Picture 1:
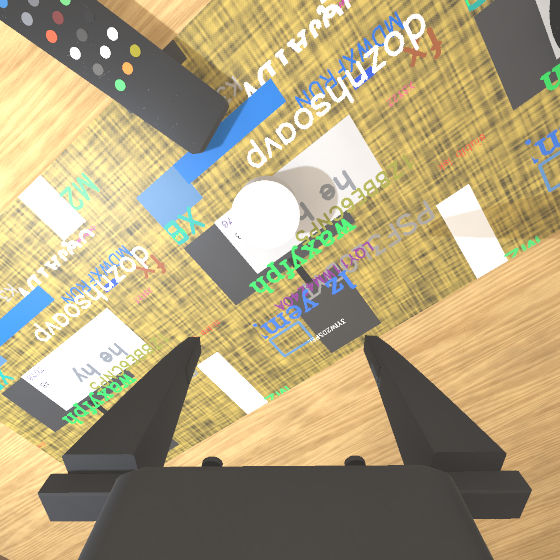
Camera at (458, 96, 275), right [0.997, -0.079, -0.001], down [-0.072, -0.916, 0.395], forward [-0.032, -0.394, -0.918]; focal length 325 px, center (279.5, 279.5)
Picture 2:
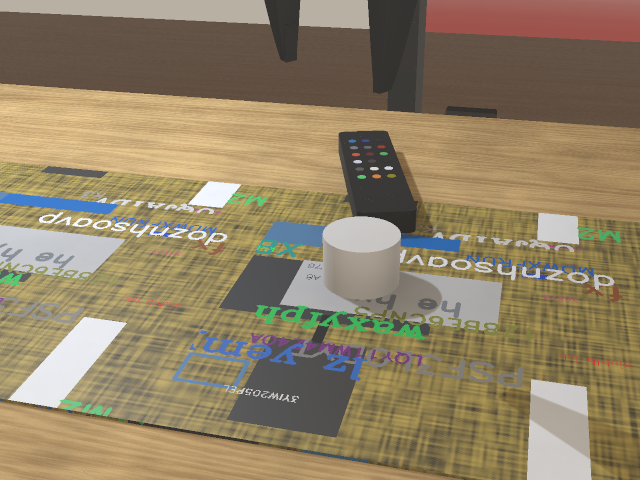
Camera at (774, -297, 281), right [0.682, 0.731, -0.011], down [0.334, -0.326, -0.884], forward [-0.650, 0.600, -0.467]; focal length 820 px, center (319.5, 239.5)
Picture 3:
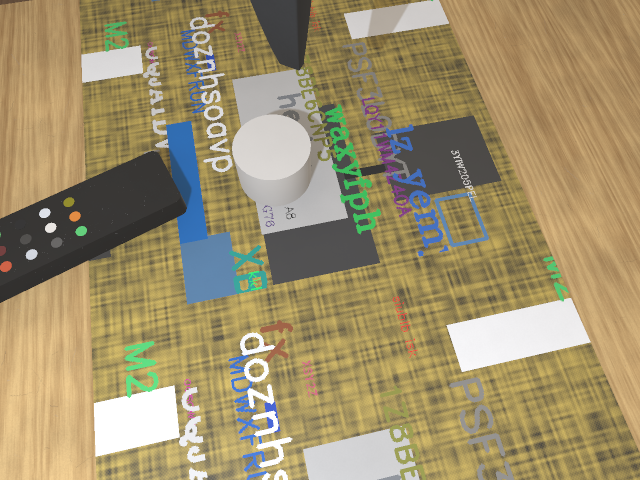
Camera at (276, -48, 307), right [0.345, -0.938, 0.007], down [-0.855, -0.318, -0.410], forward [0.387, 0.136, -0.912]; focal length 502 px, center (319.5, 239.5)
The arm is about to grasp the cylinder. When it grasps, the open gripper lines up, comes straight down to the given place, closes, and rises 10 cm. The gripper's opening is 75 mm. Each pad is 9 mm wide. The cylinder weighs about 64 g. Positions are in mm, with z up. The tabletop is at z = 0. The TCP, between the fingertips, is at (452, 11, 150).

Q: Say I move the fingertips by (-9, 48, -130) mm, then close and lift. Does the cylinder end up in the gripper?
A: Yes.
